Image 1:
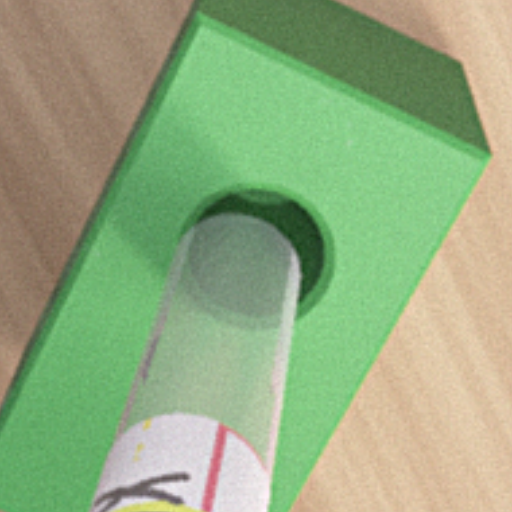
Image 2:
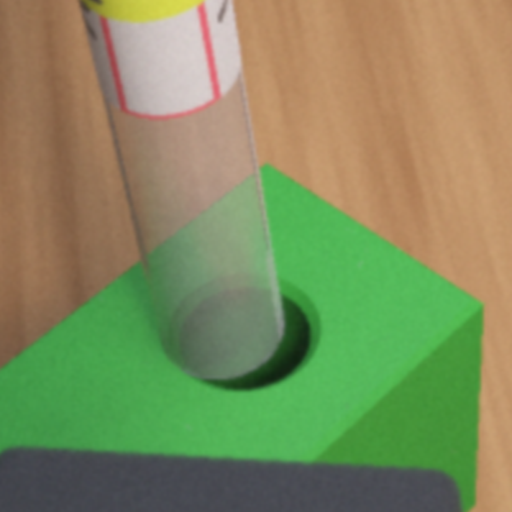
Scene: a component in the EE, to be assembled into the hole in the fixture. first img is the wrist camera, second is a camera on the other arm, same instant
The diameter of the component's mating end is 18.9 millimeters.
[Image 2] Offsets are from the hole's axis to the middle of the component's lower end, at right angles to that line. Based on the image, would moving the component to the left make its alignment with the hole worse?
Yes

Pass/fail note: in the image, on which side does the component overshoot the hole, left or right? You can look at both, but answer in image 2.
Left

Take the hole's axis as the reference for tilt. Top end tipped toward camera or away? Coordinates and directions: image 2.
toward

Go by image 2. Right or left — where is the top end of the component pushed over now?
It is pushed over to the left.

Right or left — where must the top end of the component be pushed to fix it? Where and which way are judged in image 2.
It must be pushed to the right.
